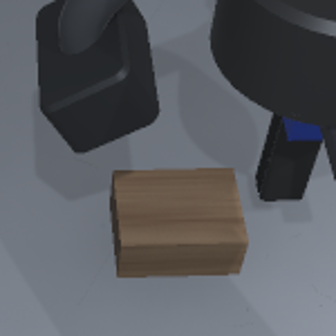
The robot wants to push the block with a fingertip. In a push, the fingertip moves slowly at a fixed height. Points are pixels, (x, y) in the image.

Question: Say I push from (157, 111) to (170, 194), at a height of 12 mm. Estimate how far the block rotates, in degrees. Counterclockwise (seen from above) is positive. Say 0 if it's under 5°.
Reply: 0
